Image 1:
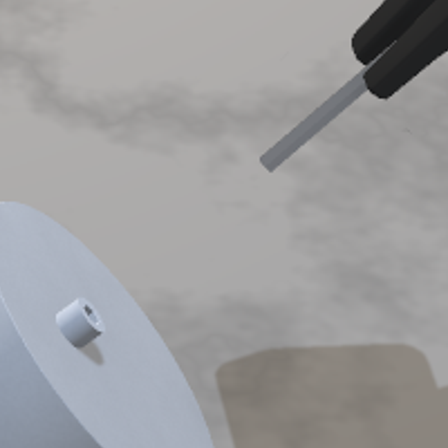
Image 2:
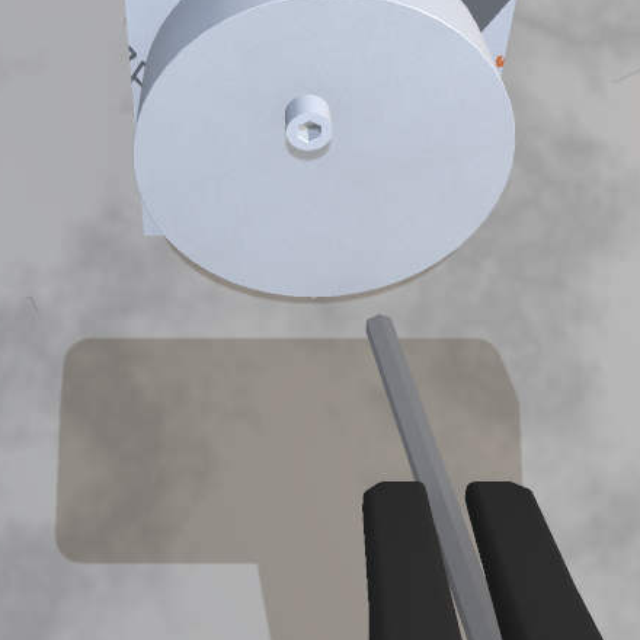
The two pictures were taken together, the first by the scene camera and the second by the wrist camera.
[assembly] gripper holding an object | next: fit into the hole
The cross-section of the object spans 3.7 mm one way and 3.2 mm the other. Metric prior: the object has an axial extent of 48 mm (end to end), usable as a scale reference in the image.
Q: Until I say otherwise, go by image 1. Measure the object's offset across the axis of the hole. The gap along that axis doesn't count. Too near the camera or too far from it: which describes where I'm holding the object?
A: Too far from it.
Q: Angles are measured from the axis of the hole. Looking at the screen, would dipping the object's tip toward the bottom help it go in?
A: No
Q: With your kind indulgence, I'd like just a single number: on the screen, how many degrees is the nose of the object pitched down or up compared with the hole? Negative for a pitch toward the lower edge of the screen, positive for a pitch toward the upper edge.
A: -4.7°
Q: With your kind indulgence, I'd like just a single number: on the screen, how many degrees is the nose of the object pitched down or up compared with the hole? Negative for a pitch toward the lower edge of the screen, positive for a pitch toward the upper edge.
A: -4.7°
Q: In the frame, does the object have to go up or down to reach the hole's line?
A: It has to go down in the frame.
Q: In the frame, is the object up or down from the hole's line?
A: It's up from the line in the frame.
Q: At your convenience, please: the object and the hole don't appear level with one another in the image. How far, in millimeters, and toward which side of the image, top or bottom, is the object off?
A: Toward the top, 4 mm
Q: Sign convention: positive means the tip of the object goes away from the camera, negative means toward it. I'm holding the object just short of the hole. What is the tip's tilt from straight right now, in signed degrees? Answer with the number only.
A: -6.1
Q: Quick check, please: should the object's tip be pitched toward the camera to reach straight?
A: No
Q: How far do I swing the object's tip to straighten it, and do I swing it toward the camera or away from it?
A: 6.1°, away from the camera
